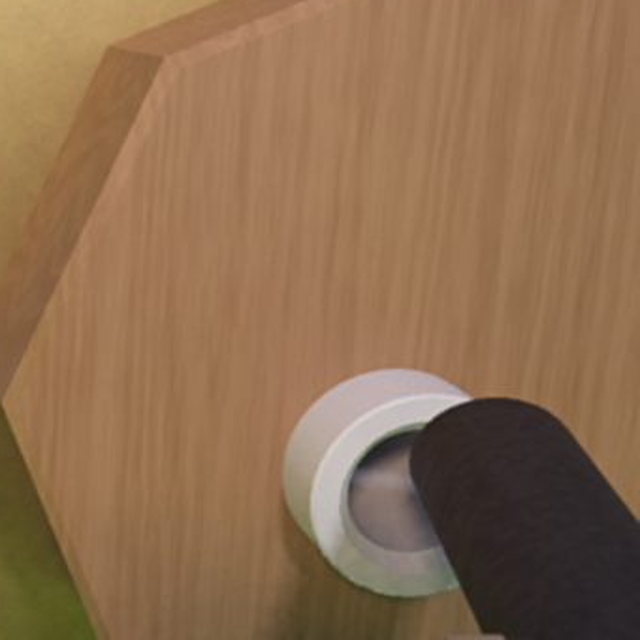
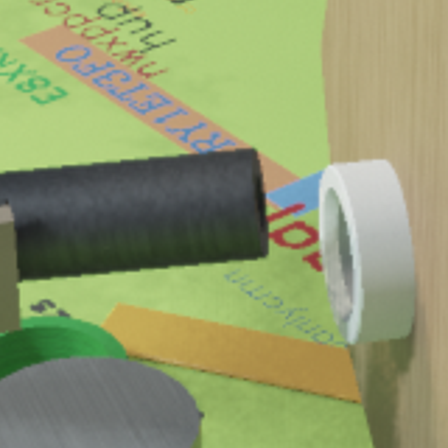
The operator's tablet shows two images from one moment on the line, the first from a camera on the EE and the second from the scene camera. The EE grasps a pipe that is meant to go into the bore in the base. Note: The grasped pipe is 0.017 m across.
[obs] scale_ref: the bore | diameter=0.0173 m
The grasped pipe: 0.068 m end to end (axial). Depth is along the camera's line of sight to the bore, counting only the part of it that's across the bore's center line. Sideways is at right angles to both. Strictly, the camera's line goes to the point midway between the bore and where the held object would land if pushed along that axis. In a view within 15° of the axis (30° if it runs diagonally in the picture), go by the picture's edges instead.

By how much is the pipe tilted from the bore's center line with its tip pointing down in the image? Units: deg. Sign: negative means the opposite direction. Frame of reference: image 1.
-15
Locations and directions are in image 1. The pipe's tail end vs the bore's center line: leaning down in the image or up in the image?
Down
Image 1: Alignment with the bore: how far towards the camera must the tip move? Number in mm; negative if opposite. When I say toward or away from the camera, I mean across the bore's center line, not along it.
-6.9
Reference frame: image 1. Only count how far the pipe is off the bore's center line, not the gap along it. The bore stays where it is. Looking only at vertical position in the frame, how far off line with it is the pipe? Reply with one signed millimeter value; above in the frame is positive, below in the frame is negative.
+8.4 mm
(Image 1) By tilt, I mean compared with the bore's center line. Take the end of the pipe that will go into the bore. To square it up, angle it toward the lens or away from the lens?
Toward the lens
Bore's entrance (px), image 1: [422, 498]
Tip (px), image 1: [492, 463]
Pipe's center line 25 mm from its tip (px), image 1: [586, 620]
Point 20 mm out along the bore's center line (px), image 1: [526, 590]
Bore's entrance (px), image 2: [338, 255]
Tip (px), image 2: [260, 203]
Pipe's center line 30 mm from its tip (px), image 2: [65, 221]
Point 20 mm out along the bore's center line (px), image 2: [211, 270]
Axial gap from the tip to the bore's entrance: 12.2 mm
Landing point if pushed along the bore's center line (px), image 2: [338, 194]
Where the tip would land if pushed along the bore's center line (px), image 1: [430, 418]
